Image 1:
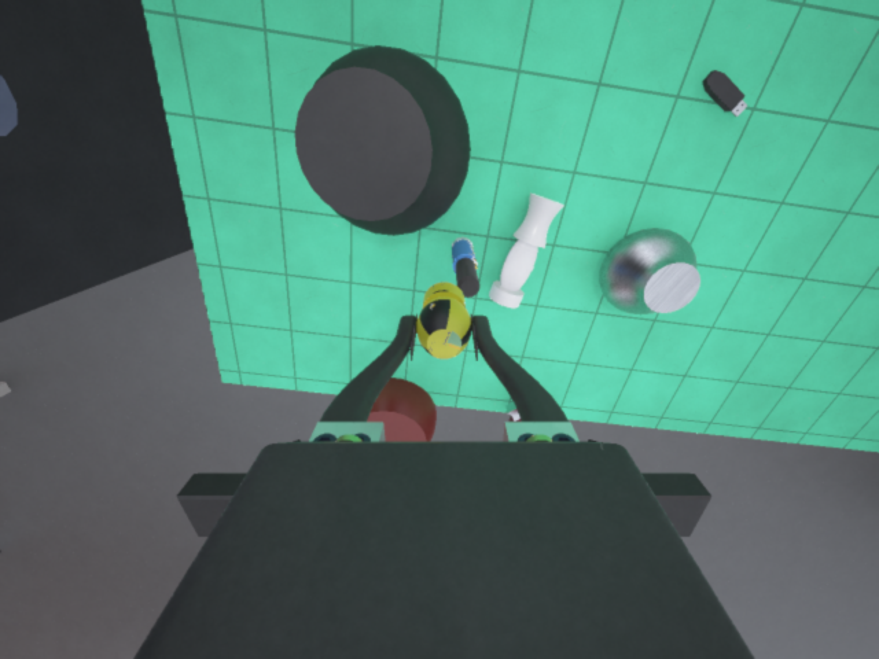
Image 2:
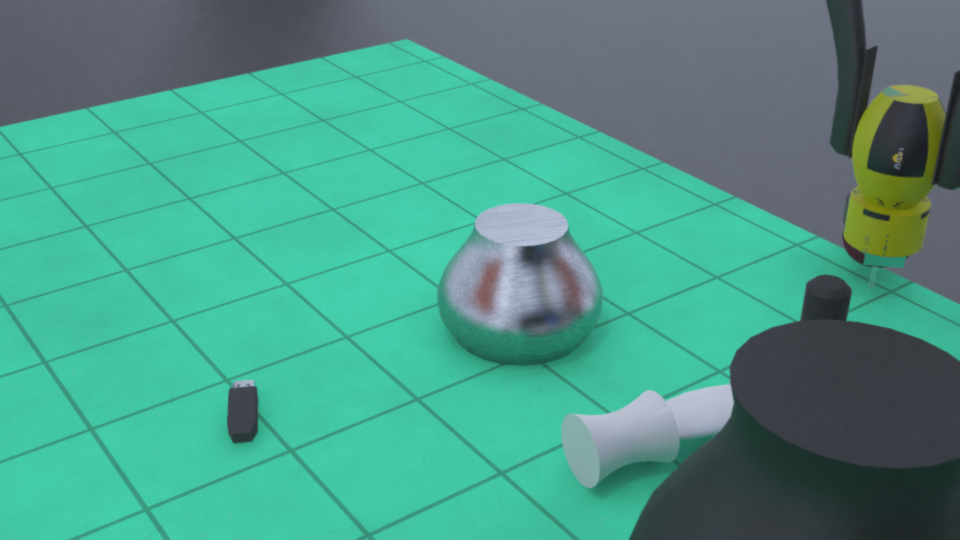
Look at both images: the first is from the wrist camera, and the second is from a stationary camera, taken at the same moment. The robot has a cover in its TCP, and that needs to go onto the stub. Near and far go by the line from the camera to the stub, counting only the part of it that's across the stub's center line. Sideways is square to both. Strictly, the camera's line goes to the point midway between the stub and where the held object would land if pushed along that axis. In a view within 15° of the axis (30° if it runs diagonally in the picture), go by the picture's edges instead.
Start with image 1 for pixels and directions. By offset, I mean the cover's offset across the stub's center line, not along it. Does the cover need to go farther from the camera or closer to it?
Farther from the camera, by 2 mm.

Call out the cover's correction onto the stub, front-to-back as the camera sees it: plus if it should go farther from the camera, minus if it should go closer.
+2 mm
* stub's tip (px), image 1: [468, 288]
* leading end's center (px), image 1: [444, 301]
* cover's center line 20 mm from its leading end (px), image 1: [444, 318]
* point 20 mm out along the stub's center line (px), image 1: [470, 302]
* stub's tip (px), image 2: [829, 282]
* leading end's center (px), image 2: [882, 240]
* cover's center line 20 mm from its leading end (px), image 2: [895, 173]
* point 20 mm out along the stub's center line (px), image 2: [840, 221]
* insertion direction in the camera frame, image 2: [0.00, 0.87, 0.49]
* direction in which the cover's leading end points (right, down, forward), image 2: [0.00, 0.87, 0.49]
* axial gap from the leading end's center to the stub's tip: 1.9 cm
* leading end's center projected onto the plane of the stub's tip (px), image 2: [870, 300]
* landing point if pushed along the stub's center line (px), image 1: [444, 287]

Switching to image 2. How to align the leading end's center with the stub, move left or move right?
left

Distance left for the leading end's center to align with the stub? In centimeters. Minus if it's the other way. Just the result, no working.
1.2
